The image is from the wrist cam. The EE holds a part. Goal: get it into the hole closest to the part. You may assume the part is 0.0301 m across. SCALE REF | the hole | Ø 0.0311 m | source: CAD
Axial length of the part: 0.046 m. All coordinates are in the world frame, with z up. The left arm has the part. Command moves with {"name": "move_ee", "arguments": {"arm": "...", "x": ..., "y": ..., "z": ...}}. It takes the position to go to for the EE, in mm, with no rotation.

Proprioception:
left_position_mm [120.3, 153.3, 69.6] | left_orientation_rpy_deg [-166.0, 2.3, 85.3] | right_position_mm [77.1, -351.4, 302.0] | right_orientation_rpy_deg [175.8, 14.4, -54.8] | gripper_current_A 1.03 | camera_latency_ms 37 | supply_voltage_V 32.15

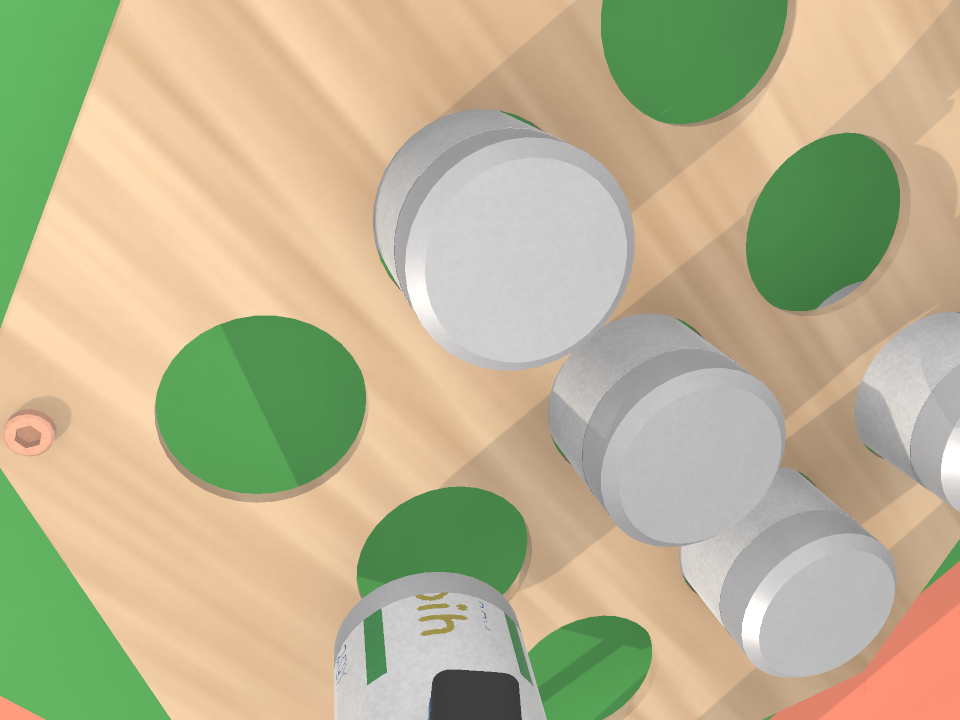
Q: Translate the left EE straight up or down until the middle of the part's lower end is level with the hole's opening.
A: {"name": "move_ee", "arguments": {"arm": "left", "x": 120.3, "y": 153.3, "z": 59.2}}
